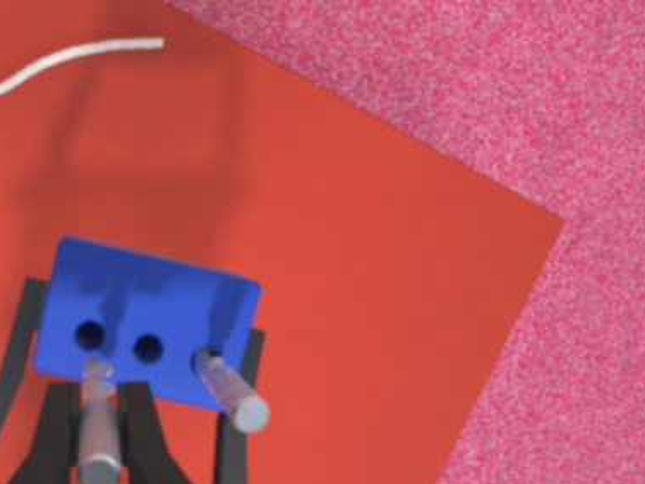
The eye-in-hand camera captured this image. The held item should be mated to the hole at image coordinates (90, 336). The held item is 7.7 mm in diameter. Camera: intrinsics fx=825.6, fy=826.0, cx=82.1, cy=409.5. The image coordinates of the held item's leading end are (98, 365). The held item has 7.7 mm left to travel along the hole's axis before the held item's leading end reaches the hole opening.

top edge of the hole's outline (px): (90, 321)
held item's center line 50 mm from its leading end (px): (98, 422)
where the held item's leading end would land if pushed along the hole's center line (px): (97, 360)
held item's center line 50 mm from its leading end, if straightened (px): (104, 409)
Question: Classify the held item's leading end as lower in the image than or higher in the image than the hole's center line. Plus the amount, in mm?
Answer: lower, 7 mm
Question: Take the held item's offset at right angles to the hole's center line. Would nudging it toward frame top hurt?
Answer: No
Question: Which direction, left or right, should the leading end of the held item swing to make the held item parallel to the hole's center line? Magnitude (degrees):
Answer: left, 1.3 degrees
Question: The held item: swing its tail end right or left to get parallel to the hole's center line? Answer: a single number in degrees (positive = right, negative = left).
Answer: +1.3
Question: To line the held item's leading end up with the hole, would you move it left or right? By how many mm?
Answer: left, 2 mm
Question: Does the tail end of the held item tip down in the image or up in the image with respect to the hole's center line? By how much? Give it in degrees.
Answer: down, 3.1 degrees
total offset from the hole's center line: 7 mm
